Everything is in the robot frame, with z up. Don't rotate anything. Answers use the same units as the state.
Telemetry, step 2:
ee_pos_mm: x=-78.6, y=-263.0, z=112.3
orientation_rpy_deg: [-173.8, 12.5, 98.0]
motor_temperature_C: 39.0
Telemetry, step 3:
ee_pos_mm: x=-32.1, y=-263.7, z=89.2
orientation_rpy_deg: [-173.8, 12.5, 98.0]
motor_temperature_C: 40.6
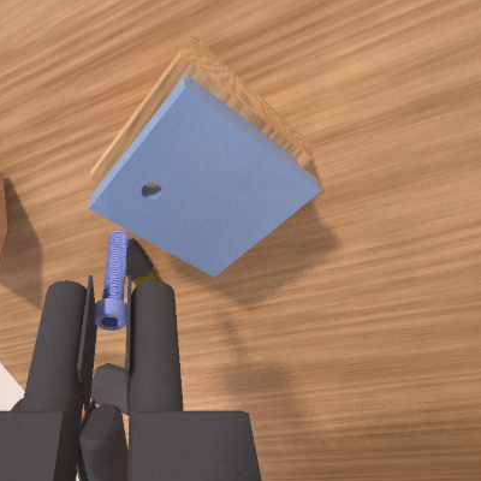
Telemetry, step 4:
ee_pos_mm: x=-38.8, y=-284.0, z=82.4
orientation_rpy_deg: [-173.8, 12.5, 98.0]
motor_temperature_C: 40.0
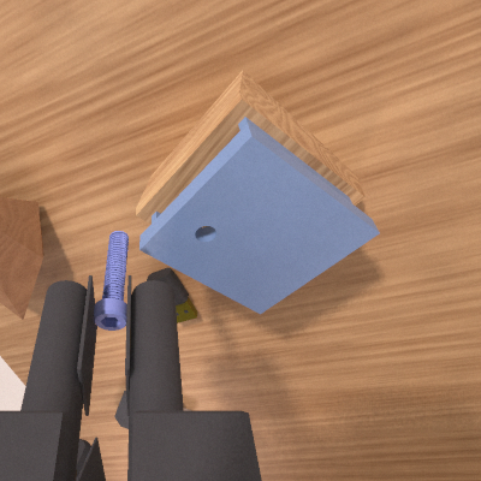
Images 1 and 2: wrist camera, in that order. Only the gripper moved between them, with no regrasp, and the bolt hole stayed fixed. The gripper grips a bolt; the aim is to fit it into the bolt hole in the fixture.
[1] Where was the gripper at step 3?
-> x=-32.1, y=-263.7, z=89.2
